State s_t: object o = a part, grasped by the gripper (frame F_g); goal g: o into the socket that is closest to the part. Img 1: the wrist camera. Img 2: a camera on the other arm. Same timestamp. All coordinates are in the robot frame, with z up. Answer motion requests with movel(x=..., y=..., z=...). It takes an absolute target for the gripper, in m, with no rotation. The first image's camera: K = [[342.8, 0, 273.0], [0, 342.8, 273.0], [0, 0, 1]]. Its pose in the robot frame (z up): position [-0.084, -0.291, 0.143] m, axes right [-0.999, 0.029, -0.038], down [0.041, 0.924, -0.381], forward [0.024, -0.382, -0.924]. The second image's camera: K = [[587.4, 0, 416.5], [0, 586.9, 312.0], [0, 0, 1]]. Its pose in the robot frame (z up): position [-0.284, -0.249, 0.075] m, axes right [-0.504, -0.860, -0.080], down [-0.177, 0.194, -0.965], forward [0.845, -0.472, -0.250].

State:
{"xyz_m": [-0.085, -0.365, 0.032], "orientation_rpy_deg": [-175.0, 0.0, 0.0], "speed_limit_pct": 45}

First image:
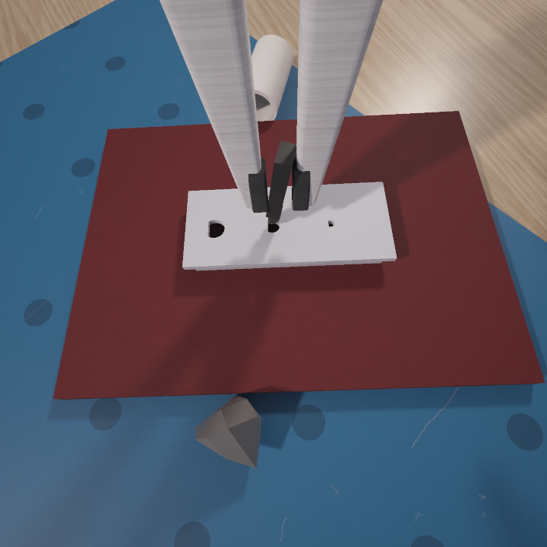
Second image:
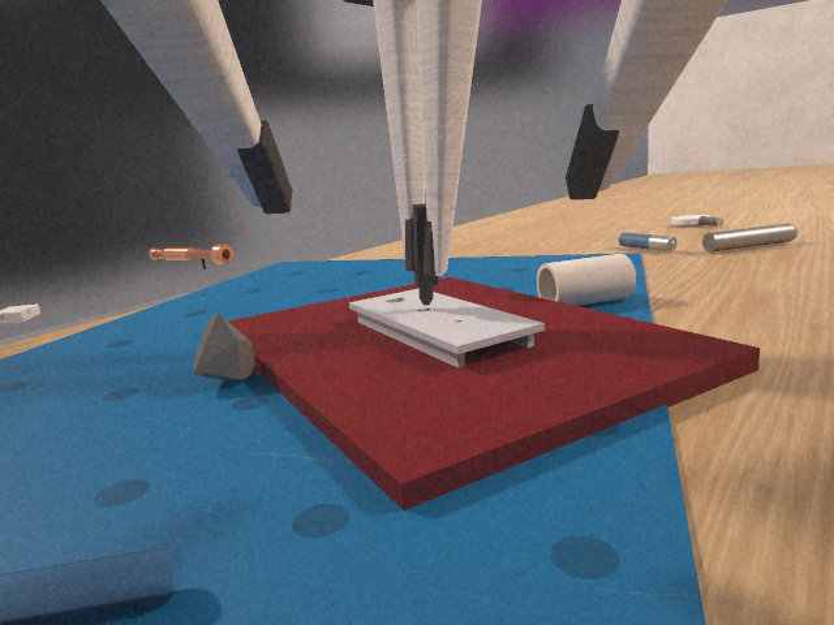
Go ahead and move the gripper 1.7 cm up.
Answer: movel(x=-0.085, y=-0.365, z=0.049)
